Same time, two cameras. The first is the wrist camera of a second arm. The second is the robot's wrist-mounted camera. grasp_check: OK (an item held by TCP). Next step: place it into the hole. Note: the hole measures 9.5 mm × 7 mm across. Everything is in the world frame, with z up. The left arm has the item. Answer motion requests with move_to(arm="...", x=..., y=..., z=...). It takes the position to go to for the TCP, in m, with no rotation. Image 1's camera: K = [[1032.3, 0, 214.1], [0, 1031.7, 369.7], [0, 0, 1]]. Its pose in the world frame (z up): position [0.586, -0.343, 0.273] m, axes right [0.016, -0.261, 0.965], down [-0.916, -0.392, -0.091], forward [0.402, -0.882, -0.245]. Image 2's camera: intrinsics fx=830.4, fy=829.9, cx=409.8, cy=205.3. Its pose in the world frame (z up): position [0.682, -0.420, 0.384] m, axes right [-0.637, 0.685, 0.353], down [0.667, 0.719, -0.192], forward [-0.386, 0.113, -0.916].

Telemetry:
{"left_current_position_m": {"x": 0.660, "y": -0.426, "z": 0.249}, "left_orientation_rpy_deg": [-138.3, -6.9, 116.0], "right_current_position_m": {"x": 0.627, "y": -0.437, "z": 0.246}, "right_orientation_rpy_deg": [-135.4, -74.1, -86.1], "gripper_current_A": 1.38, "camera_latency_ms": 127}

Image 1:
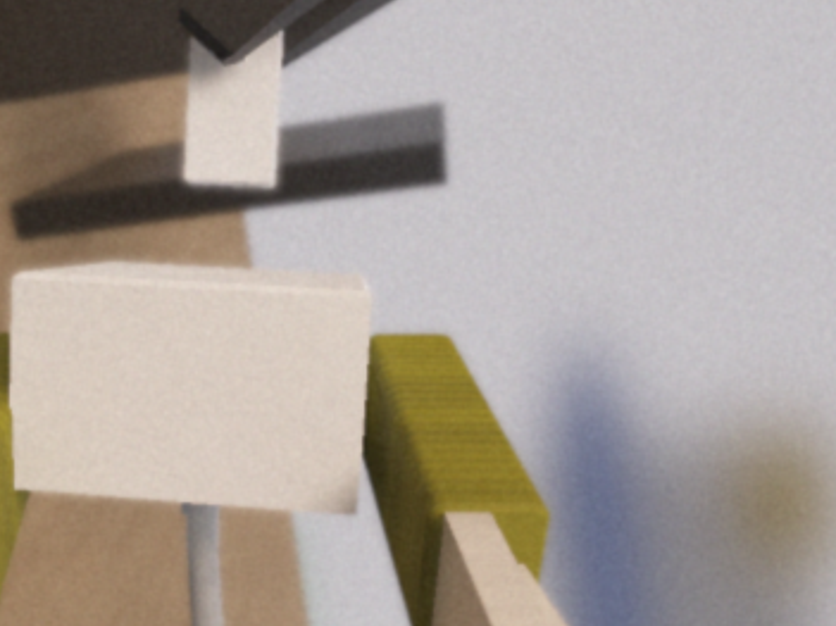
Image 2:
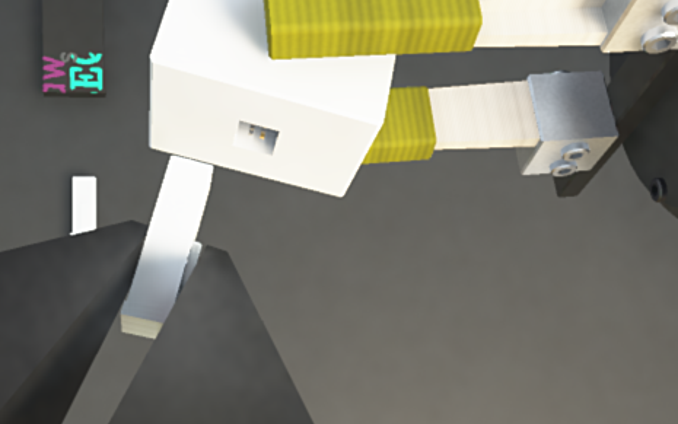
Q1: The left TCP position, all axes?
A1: {"x": 0.660, "y": -0.426, "z": 0.249}

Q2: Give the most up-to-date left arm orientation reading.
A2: [-138.3, -6.9, 116.0]
